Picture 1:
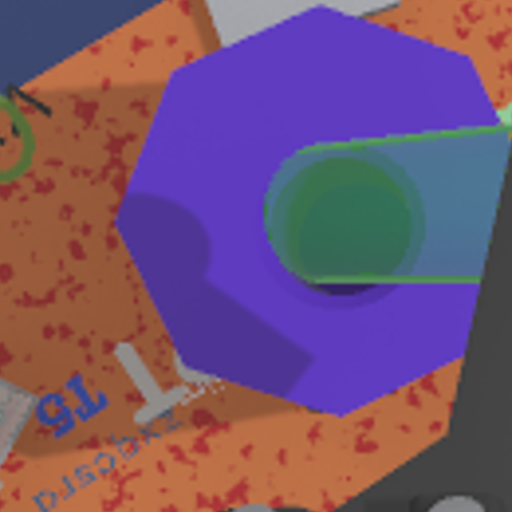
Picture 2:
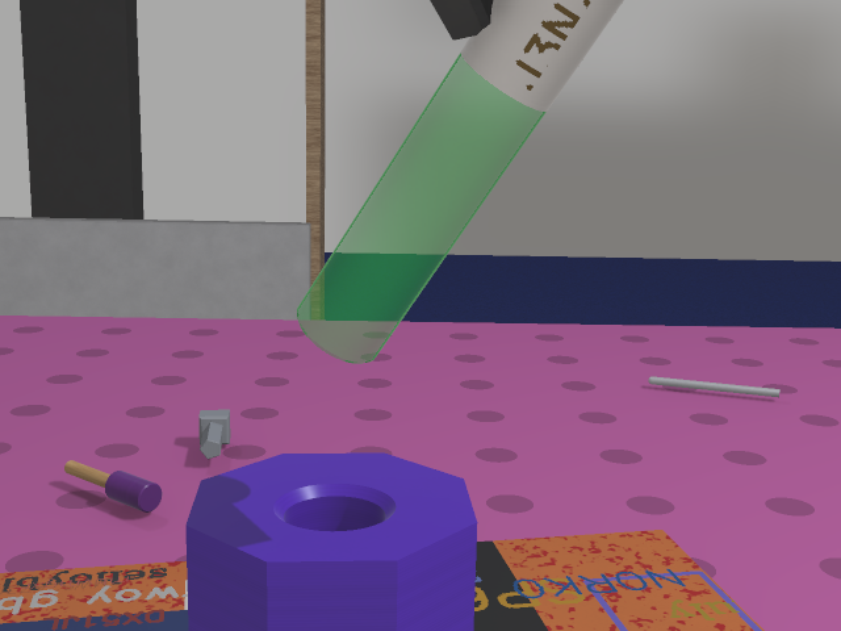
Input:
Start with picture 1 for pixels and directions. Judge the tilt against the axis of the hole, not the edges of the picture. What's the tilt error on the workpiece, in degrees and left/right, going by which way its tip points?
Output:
34° left
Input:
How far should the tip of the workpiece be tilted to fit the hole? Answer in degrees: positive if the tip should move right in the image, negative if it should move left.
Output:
+34°
